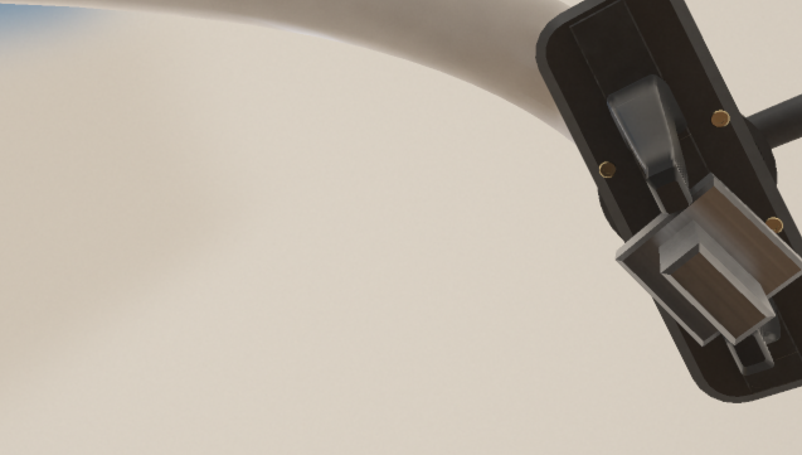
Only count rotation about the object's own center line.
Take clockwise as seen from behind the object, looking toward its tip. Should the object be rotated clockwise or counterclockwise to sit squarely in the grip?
Counterclockwise
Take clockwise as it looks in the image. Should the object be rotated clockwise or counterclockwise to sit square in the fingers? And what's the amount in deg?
18° clockwise
